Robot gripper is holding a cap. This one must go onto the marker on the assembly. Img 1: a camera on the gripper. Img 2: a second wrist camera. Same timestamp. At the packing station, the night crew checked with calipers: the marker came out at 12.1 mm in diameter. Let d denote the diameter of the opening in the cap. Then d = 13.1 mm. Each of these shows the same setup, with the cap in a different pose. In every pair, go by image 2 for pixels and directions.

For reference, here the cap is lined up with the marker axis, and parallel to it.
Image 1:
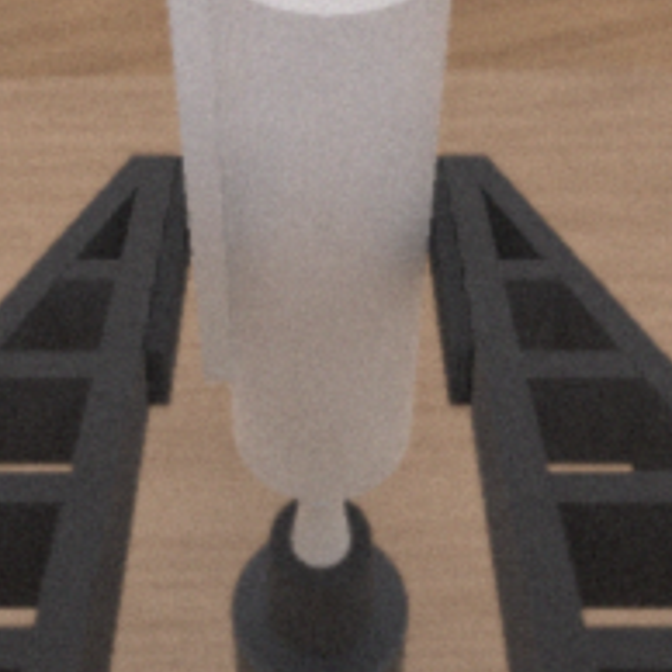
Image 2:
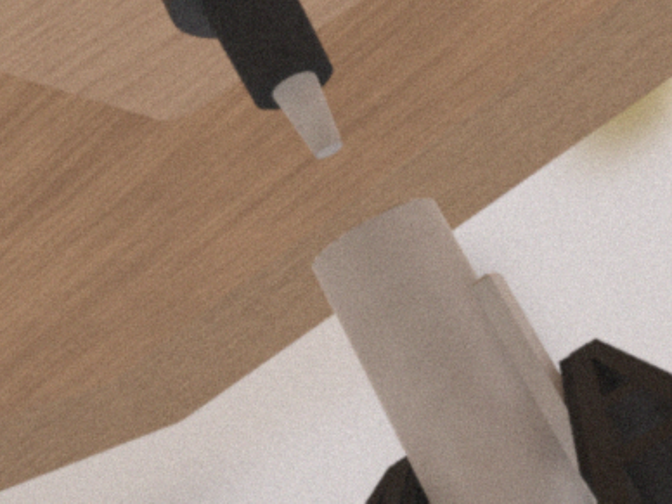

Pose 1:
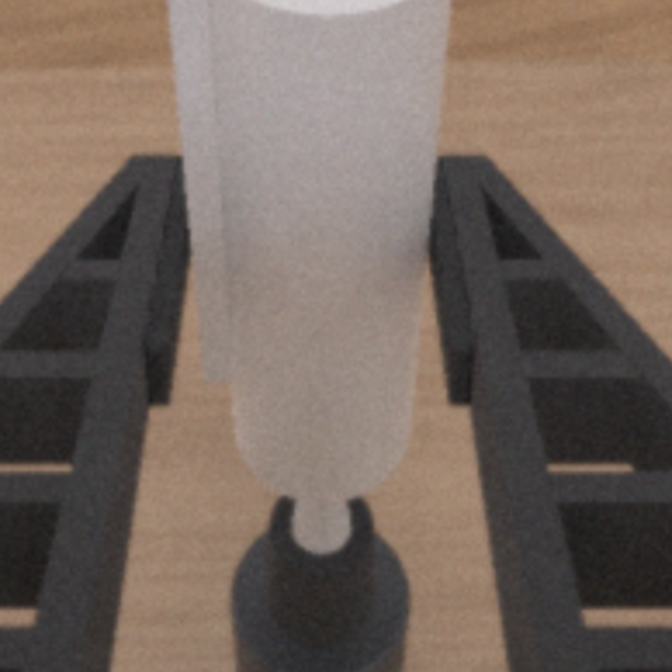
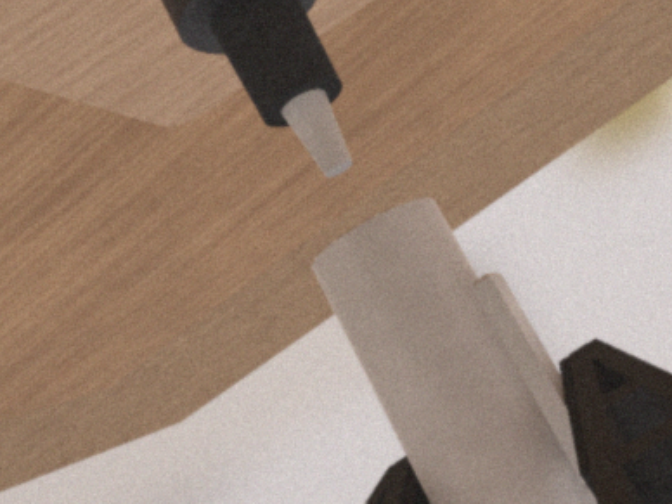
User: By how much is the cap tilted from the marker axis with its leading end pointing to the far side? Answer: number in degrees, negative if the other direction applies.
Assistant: 0
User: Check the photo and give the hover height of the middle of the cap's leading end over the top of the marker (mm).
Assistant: 9

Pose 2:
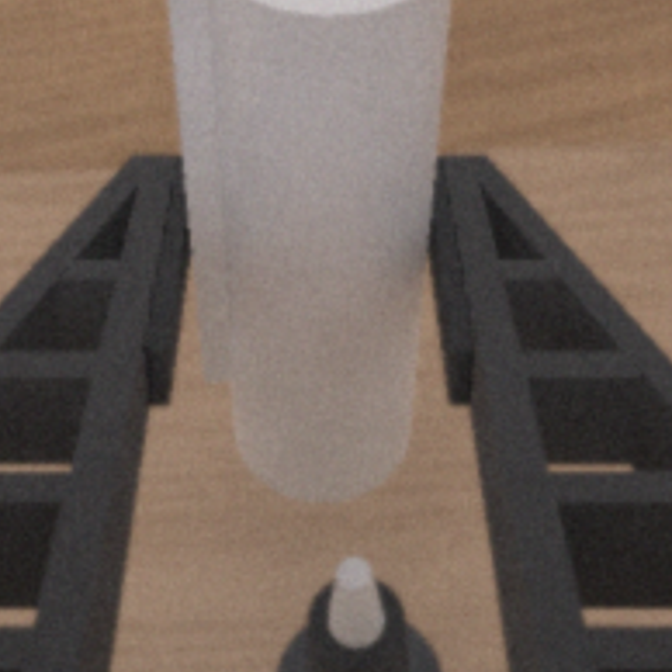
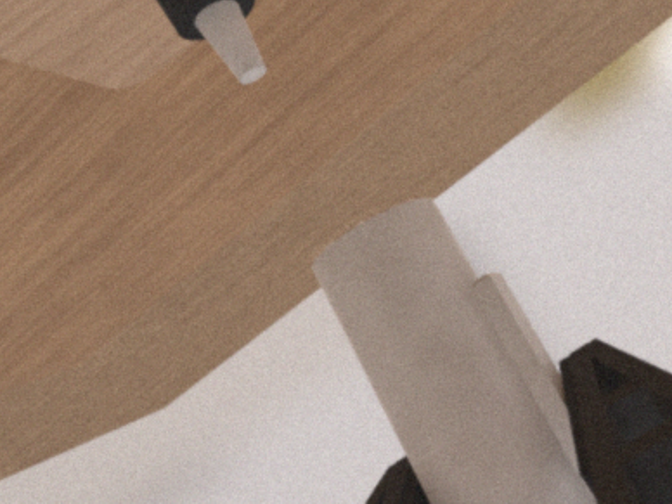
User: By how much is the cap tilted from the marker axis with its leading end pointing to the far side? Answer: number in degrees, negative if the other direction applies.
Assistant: 2
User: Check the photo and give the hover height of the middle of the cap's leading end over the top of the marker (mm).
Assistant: 25

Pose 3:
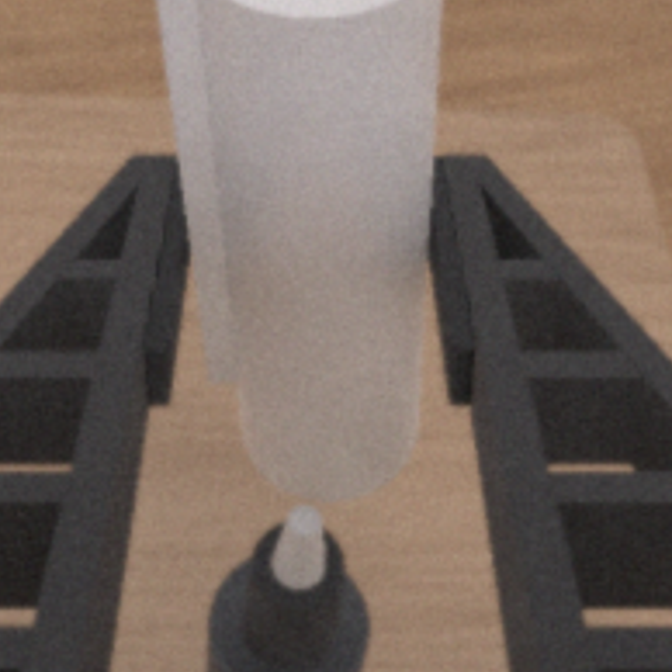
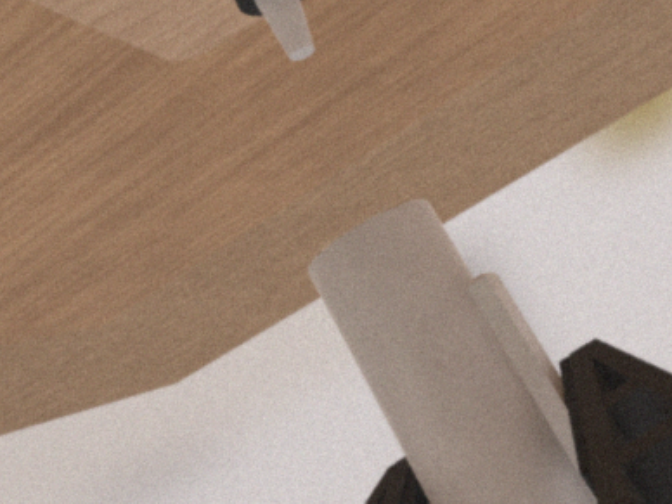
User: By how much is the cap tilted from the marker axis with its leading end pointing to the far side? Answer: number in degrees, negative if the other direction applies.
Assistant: 2
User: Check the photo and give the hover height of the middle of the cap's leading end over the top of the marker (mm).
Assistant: 28

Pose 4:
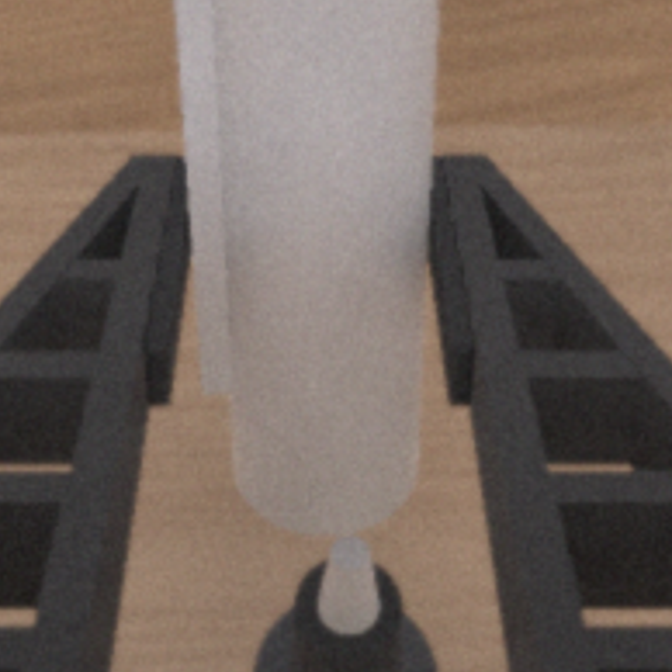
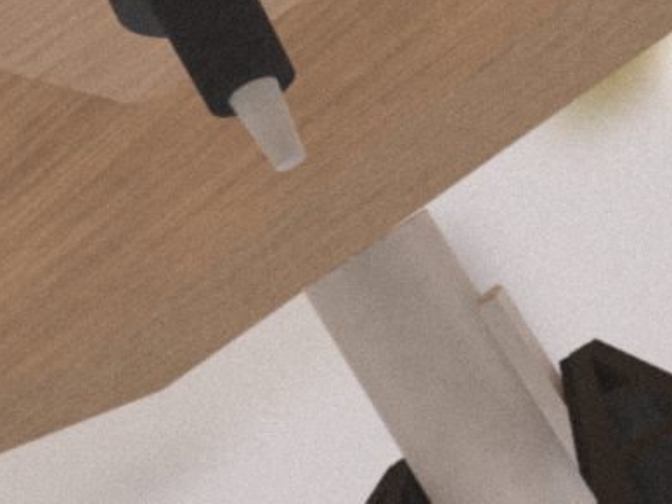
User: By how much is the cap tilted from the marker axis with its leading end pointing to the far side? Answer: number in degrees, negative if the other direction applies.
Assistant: -9
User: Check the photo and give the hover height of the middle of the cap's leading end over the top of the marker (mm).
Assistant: 13

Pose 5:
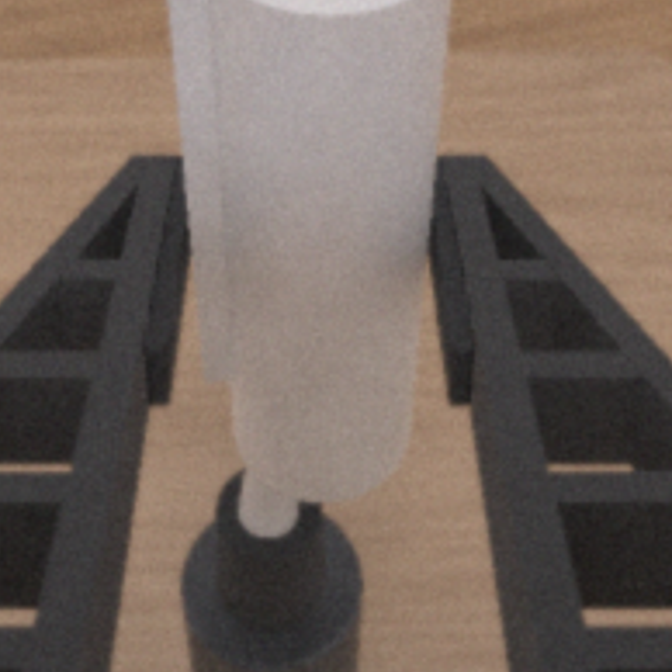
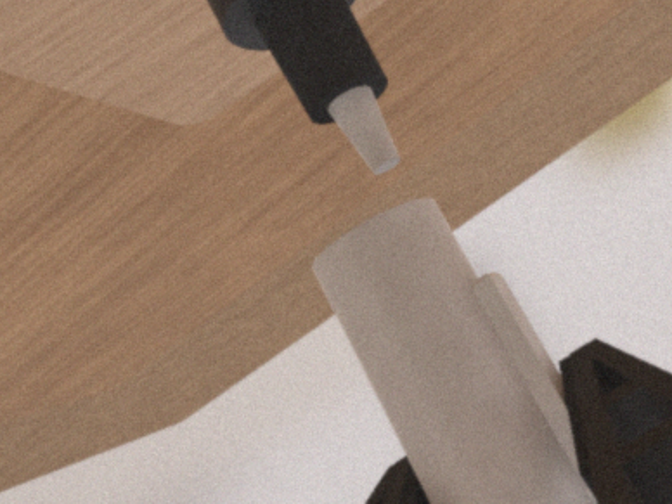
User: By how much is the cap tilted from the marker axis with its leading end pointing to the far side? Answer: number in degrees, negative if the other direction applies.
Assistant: 0
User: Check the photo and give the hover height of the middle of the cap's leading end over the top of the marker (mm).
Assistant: 6
